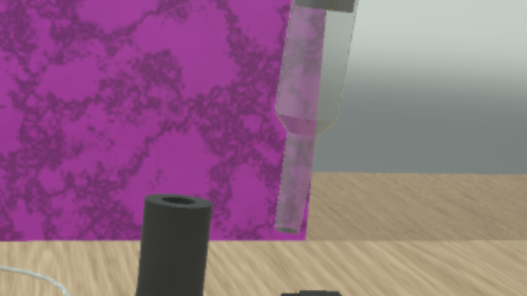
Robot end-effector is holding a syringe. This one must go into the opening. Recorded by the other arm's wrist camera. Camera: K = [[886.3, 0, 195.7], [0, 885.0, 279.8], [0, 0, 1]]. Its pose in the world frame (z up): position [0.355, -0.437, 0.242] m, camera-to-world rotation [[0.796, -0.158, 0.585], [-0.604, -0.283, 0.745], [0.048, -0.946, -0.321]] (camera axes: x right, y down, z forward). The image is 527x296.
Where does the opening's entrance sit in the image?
(178, 200)
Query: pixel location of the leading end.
(286, 230)
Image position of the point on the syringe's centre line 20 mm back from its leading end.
(305, 119)
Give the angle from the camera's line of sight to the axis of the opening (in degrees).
79
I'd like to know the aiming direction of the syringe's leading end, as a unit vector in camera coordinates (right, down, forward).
[-0.13, 0.95, 0.28]
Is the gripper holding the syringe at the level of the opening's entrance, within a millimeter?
yes
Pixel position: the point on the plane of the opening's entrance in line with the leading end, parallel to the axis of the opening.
(286, 231)
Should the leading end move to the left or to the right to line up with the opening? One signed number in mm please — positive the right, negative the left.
-21.1
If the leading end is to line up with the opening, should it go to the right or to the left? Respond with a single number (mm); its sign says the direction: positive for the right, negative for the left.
-21.1
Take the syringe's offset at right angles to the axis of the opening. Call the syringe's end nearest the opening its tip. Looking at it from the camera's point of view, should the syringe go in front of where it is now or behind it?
behind
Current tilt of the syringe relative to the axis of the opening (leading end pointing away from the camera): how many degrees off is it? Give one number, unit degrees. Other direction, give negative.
1
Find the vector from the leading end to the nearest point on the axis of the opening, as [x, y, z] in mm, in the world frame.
[-3.8, 27.9, 0.0]
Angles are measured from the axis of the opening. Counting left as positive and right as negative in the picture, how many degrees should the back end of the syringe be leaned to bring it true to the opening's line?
2°
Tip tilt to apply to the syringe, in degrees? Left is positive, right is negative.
-2°
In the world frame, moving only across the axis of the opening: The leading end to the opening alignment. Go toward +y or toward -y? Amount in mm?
27.9 mm +y
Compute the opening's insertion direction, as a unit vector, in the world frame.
[-0.07, -0.01, -1.00]
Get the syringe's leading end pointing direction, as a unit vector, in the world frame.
[-0.09, 0.02, -1.00]
